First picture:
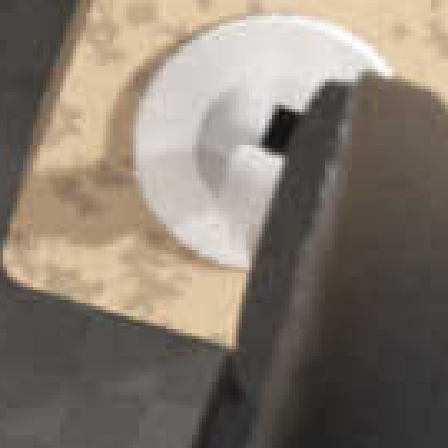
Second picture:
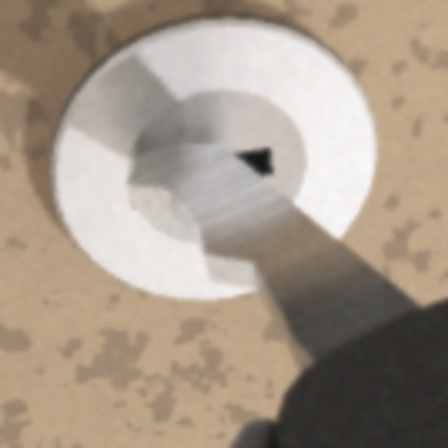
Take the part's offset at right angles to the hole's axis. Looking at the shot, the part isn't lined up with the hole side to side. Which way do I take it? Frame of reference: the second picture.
Right

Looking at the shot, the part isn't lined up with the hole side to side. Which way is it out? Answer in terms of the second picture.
Left

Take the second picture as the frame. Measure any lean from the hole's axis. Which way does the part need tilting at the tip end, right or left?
Right

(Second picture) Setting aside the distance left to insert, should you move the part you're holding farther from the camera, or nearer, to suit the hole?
Farther

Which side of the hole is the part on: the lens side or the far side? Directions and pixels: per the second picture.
the lens side

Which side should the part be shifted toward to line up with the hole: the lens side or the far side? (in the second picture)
the far side
